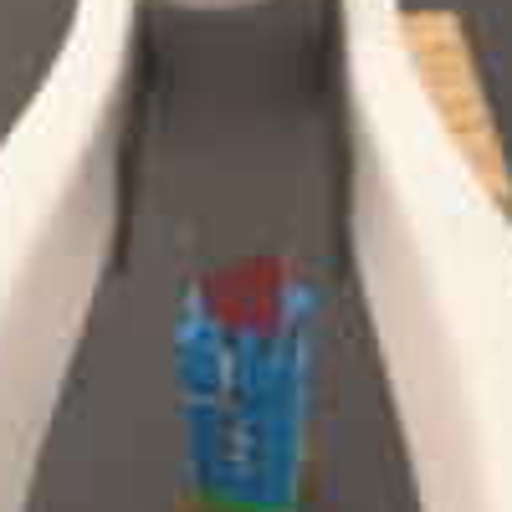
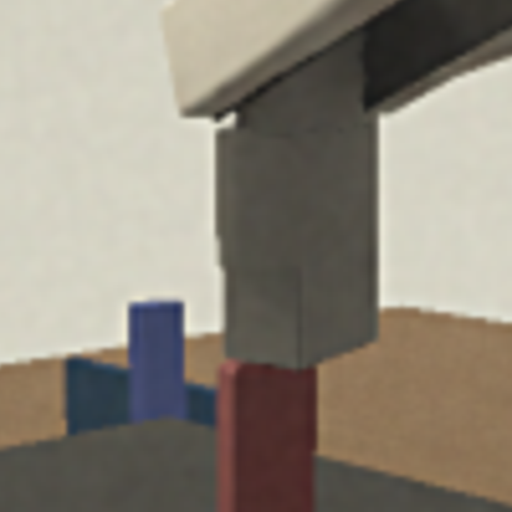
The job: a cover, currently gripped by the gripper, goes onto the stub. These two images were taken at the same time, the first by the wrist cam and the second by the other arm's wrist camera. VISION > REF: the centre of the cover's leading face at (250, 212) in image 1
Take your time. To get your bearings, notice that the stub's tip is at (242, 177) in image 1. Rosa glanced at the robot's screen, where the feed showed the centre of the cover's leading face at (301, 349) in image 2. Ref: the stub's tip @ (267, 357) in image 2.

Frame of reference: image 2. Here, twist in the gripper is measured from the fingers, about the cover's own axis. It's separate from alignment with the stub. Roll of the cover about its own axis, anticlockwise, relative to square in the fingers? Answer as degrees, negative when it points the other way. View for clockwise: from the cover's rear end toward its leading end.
21

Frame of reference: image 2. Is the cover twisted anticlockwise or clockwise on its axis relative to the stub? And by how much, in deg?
33° anticlockwise

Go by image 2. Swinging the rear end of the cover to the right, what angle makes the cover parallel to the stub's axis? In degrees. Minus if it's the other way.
2

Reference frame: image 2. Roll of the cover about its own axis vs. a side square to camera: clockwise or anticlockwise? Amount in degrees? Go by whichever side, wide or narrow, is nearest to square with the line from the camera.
35° clockwise

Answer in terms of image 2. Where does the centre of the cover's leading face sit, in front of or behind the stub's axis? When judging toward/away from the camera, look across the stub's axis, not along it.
In front

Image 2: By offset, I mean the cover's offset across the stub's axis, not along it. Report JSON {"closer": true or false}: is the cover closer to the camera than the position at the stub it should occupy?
{"closer": true}

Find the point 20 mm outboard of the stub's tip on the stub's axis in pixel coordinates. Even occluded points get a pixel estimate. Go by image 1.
(240, 102)

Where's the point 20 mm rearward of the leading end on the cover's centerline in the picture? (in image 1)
(245, 137)

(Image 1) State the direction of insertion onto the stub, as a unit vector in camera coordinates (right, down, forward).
[0.00, 0.61, 0.79]

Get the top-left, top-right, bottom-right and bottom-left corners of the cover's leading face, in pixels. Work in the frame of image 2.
(220, 358), (302, 329), (380, 341), (301, 371)

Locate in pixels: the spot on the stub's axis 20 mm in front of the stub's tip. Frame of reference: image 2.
(269, 221)

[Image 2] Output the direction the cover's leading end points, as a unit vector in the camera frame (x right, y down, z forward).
[0.01, 0.95, 0.31]

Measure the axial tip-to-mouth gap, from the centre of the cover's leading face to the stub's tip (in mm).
2.5

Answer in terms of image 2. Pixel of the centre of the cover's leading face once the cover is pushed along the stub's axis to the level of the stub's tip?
(301, 366)

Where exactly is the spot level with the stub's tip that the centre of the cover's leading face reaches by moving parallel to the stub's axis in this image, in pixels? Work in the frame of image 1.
(250, 220)

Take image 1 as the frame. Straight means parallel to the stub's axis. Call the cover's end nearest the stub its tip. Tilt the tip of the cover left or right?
Left

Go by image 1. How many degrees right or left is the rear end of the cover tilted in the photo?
2° left.

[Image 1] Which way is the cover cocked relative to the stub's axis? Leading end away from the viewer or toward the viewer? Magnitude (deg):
1° toward
